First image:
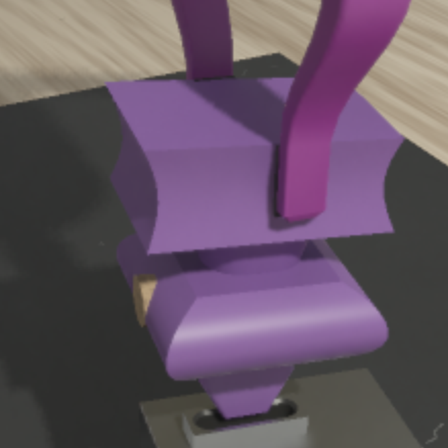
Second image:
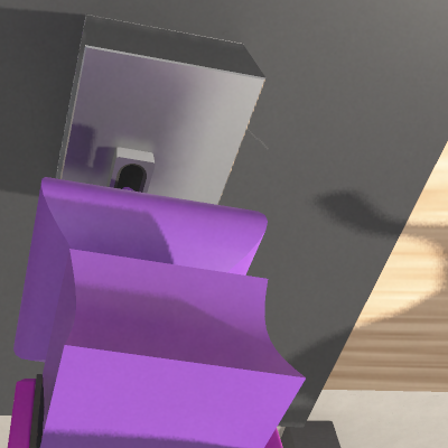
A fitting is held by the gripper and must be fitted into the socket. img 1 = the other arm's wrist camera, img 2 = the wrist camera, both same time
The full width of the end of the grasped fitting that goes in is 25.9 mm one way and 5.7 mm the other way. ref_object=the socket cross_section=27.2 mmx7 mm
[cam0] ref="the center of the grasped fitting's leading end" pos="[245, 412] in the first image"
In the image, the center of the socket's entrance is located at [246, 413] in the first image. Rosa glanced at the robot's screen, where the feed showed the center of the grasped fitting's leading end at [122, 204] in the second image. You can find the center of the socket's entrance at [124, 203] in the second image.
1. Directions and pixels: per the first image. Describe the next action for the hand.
It's lined up and straight, so guide it straight in.
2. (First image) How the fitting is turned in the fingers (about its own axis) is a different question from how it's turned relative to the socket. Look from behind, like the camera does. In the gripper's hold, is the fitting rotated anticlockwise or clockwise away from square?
It's rotated clockwise by 10.3 degrees.
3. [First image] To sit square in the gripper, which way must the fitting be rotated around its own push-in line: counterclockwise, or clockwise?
It must be rotated counterclockwise, by 10.3 degrees.
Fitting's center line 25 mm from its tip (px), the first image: [247, 335]
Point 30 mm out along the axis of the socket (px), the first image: [249, 320]
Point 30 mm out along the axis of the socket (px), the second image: [129, 267]
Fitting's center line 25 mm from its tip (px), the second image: [126, 255]
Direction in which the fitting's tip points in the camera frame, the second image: [0.02, -0.55, 0.84]
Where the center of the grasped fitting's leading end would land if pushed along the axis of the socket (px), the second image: [122, 203]
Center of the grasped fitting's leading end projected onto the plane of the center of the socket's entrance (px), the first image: [245, 412]
